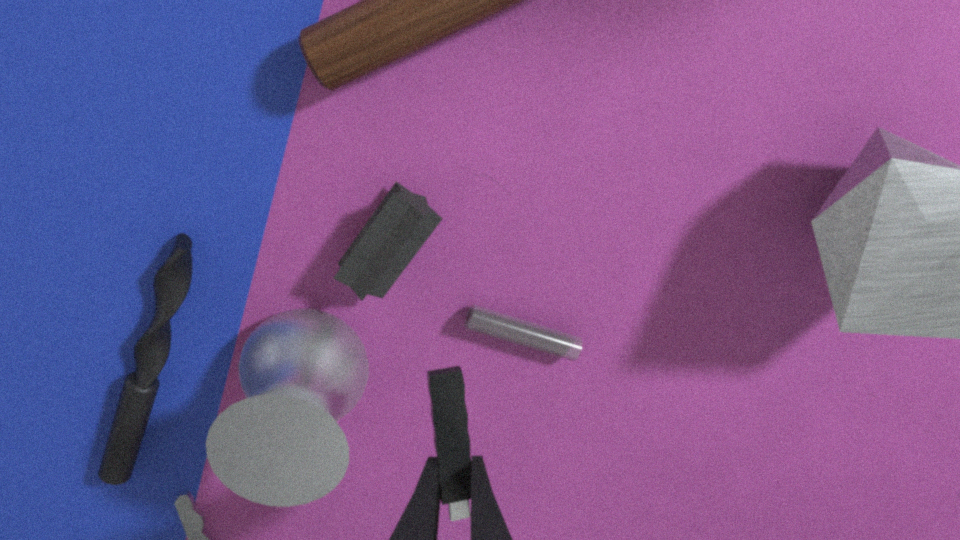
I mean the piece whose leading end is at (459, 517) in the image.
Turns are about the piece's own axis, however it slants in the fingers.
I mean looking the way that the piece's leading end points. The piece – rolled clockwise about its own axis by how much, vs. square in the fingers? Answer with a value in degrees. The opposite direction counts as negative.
-13
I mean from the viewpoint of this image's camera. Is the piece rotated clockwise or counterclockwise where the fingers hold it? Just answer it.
counterclockwise
